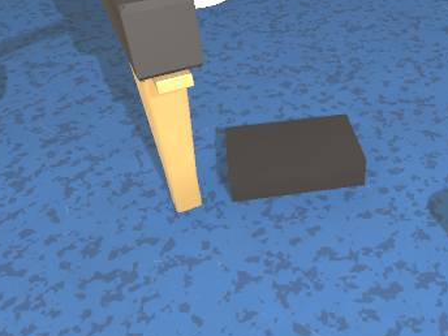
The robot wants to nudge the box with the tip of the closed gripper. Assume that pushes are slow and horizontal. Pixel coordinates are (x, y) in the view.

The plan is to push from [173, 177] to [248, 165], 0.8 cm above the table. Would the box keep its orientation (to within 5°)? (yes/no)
yes
